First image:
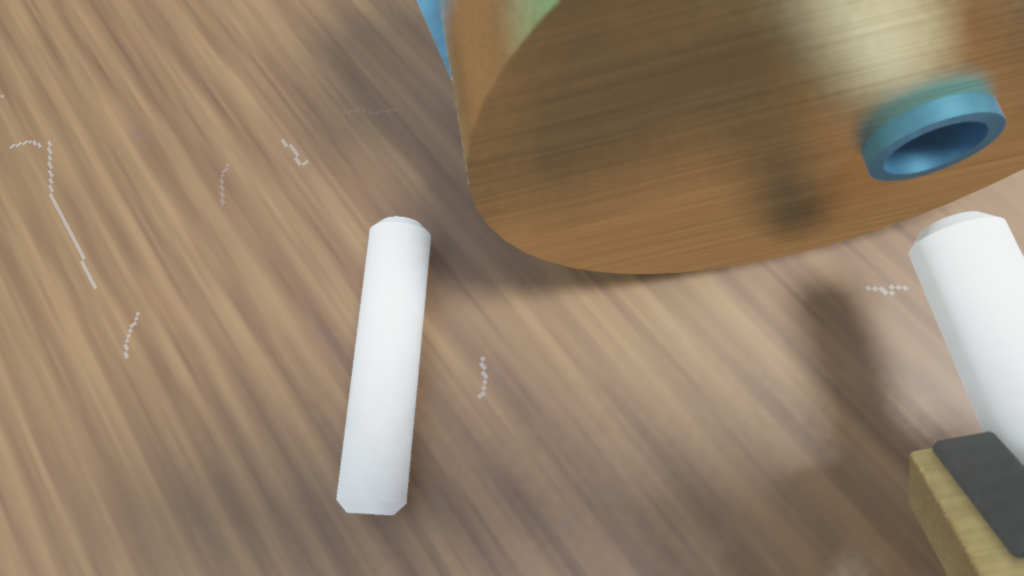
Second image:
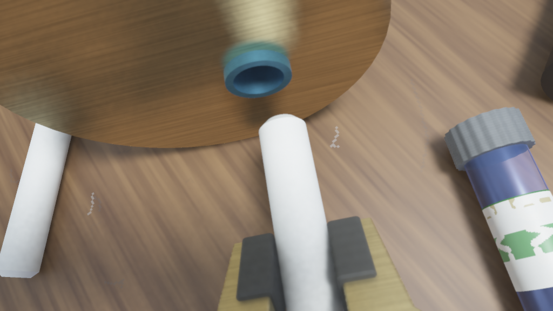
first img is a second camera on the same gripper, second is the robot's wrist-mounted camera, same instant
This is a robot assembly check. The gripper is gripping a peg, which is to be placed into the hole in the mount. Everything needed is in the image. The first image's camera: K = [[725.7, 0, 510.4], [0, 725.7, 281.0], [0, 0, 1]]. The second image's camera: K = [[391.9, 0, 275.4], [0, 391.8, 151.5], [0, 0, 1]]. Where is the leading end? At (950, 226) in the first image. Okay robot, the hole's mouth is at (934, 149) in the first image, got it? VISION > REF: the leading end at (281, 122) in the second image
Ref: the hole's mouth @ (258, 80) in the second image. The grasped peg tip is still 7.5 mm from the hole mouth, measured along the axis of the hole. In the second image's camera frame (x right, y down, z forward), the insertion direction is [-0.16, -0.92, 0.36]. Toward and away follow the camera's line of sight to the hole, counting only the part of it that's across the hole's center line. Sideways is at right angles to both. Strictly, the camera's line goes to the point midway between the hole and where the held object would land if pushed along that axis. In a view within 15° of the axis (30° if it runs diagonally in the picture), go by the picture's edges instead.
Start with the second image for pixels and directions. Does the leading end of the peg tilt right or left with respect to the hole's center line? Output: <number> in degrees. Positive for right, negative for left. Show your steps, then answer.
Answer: Leading end at (281, 122)
30 mm back along its center line: (302, 240)
If it were straight, that would be at (303, 241)
The difference has a component of 0.4 px left
At about 4.48 px/mm, that's 0.4 / 4.48 = 0.1 mm
Its back end leans asin(0.1 / 30) = 0° that way
Answer: 0
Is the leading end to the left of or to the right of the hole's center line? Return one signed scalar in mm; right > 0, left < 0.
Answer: 3.6
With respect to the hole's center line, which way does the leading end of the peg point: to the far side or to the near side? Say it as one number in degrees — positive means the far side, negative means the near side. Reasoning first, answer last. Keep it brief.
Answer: If it were straight, the peg would be seen about 65° from end-on
It's seen about 62° from end-on
Its back end leans 65 - 62 = 3° to the near side, so its leading end points to the far side
Answer: 3
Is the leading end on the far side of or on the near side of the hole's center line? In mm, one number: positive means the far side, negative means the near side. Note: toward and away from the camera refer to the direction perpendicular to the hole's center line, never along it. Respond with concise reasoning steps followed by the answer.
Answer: The second image: leading end at (281, 122), hole at (258, 80)
The first image: leading end at (950, 226), hole at (934, 149)
Let g be the gap along the axis, d the offset away from the second image's camera, and s the offset to the right in the second image
s ≈ 3.6 mm
In the second image it looks 11.1 mm out along the axis: 0.85 g + 0.52 d - 0.01 s = 11.1
In the first image it looks -1.9 mm across the axis (right is positive): -0.55 d + 0.84 s = -1.9
Solving: g = 7.6 mm, d = 9.0 mm
Answer: 9.0
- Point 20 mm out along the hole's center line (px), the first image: (997, 293)
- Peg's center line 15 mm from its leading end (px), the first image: (996, 328)
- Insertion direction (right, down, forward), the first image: [-0.16, -0.92, 0.36]
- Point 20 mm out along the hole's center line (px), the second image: (271, 158)
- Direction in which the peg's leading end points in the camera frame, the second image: [-0.15, -0.90, 0.40]
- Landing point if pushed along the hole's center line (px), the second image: (276, 96)
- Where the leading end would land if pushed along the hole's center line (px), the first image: (929, 178)
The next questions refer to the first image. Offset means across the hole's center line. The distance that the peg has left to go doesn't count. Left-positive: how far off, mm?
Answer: 1.8 mm
